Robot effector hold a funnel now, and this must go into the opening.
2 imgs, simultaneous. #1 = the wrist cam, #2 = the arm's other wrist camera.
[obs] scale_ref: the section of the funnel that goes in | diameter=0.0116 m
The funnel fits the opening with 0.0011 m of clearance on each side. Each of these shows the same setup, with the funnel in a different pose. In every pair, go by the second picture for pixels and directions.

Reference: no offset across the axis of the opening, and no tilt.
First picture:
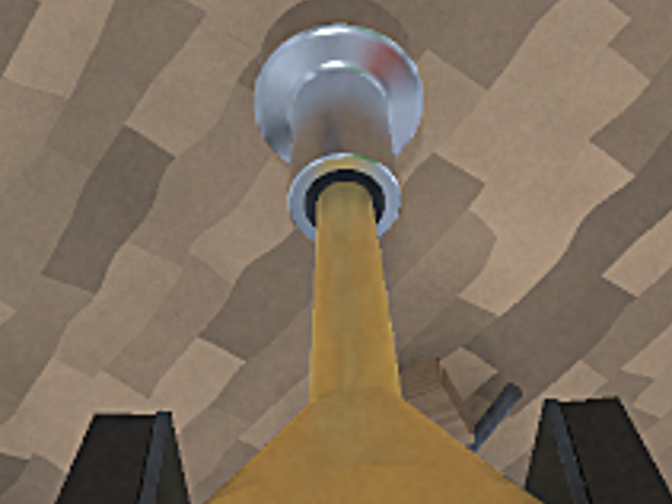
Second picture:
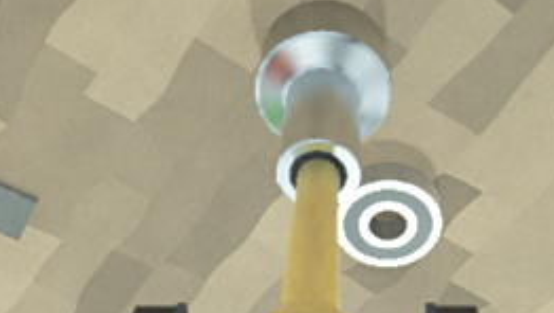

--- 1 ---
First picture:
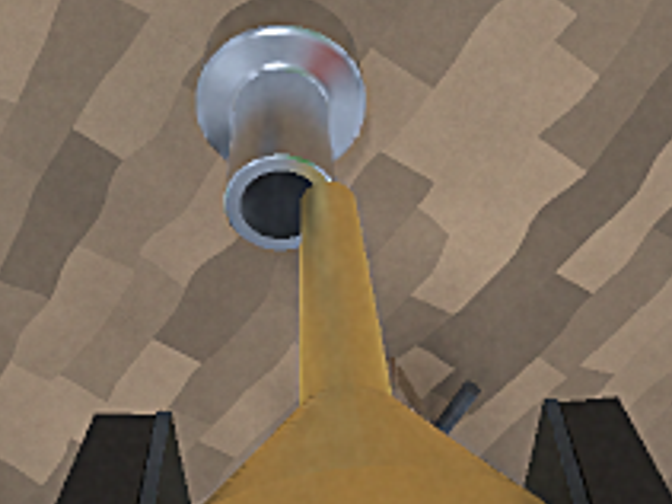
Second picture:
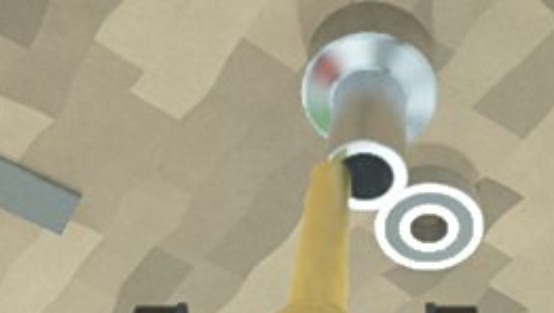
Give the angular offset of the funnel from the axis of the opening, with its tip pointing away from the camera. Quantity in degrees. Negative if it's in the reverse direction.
0
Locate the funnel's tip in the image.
x=330, y=176
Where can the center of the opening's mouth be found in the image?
x=365, y=177
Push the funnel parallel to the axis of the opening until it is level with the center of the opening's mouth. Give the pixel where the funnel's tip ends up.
x=330, y=176
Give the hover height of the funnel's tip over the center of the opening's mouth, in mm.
0 mm

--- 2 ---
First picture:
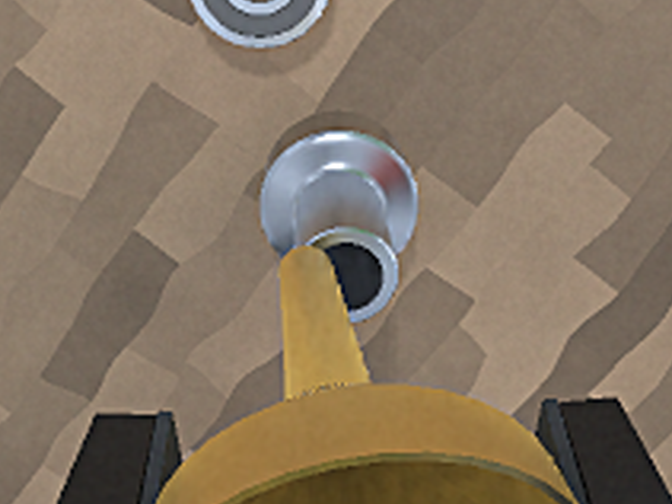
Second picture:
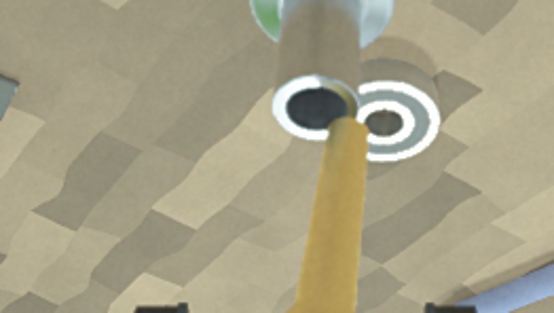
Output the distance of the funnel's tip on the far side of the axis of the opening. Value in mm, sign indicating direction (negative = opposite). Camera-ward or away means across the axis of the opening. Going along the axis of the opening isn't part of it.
3
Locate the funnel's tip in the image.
x=348, y=132
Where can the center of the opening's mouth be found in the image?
x=316, y=109
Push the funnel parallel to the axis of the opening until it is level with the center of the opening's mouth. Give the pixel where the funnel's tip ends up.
x=348, y=120
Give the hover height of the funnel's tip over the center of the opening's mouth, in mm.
4 mm
